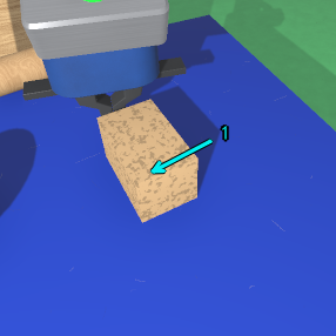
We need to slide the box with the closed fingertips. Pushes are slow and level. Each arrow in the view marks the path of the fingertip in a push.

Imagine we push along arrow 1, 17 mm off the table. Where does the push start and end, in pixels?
From [210, 141] to [153, 171]

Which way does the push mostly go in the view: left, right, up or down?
left

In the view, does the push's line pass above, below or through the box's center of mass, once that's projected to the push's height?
Below it

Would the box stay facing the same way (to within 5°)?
No.
